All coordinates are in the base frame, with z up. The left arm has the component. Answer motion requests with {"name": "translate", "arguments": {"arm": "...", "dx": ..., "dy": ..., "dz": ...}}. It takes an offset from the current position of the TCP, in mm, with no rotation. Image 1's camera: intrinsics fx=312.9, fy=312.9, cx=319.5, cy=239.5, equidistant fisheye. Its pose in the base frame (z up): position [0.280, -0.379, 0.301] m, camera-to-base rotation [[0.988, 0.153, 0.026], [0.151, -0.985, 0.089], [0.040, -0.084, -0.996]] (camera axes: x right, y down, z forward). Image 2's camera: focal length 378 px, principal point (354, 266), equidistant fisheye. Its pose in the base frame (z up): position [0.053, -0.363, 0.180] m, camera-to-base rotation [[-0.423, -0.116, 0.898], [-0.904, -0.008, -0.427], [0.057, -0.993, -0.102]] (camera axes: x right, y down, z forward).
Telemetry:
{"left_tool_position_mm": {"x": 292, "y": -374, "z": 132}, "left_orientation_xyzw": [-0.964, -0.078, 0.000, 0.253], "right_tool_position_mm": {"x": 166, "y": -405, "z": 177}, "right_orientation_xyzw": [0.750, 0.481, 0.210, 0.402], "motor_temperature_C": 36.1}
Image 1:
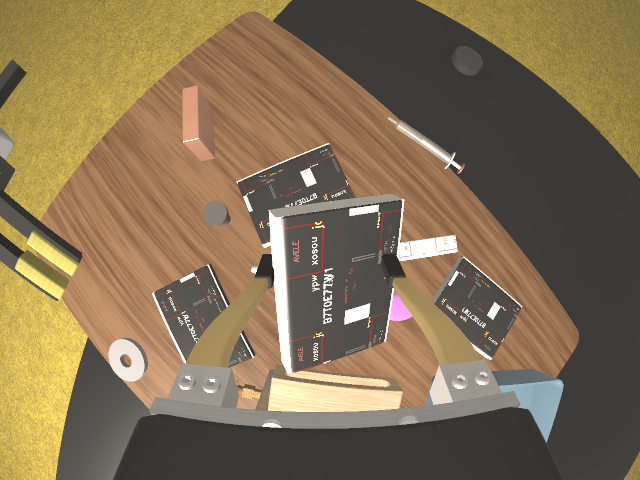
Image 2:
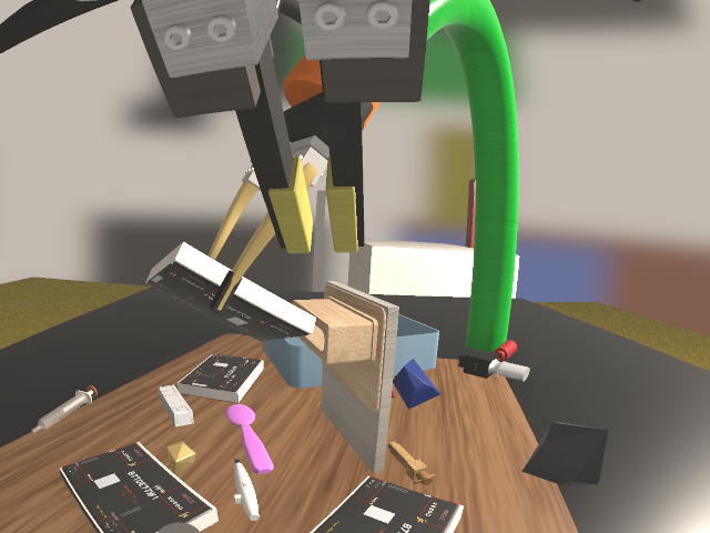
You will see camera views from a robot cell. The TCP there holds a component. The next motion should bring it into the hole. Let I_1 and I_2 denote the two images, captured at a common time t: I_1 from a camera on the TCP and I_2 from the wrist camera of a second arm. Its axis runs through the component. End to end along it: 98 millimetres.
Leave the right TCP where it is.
{"name": "translate", "arguments": {"arm": "right", "dx": 0, "dy": 0, "dz": 0}}
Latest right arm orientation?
[0.750, 0.481, 0.210, 0.402]
